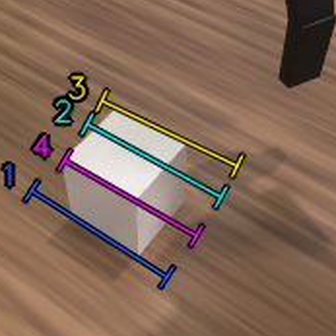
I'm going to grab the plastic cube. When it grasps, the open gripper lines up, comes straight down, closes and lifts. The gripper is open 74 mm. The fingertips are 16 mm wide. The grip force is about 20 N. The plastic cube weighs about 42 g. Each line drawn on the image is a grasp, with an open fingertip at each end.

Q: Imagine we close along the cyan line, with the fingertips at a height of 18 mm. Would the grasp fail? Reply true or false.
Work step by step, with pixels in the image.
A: Open fingertips: (87, 124) and (221, 197)
Way in: clear.
The fingers overlap it by 18 mm from their tips.
Width at the pads: 36 mm
Once gripped, the pads press on it head-on.
Weight: about 42 g
Center of mass: (126, 183), 16 mm horizontally from the middle of where it's gripped
The pads can hold that.
Answer: false
